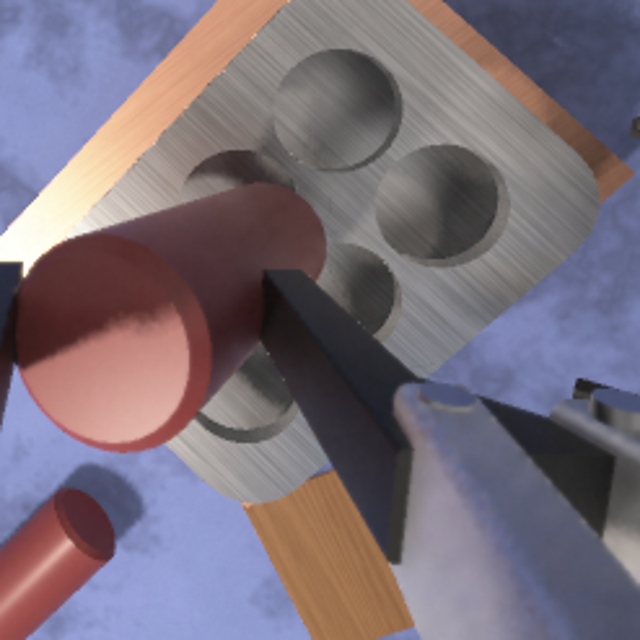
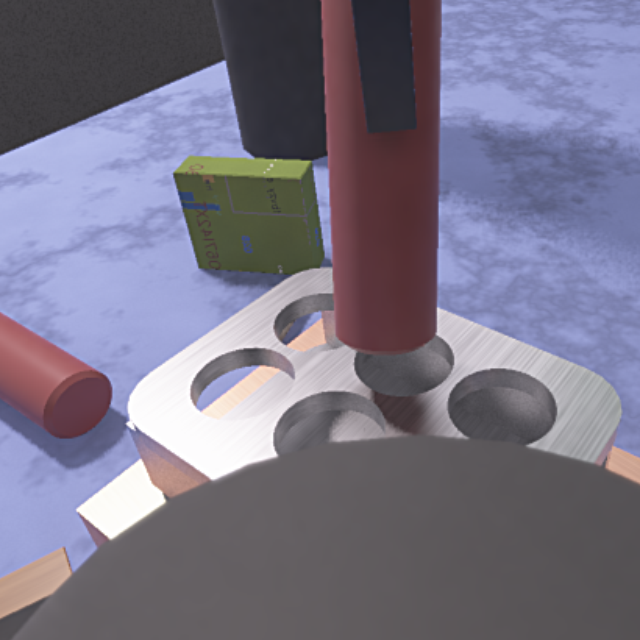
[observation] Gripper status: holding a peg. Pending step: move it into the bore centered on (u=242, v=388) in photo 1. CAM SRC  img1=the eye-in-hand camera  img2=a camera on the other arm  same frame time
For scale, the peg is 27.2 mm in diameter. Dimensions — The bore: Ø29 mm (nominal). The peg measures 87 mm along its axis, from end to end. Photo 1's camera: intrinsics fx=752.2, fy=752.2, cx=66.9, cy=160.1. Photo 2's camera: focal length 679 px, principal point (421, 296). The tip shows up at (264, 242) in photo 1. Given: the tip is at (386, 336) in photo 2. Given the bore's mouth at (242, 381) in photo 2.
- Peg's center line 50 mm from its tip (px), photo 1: (194, 286)
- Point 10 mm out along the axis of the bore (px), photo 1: (243, 406)
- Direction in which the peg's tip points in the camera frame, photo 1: [0.46, -0.05, 0.88]
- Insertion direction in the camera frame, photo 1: [0.19, -0.13, 0.97]
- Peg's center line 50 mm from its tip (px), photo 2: (383, 147)
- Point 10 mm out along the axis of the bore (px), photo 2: (236, 355)
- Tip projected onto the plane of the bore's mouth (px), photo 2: (389, 375)
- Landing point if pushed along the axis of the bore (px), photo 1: (261, 229)

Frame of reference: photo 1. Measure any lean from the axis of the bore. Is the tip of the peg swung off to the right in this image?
Yes.

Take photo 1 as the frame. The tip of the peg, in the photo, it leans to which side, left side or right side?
right

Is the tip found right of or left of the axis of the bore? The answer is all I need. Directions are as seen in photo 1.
Right

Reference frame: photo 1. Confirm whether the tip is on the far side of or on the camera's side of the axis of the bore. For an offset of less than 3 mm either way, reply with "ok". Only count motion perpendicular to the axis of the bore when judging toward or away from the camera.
Camera's side

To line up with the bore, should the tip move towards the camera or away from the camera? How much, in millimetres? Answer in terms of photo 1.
Away, 39.8 mm

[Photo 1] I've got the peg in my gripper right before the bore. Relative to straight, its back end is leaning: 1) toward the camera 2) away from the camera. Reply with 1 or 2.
1

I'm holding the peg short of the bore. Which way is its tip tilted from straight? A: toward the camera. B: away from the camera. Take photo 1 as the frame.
B
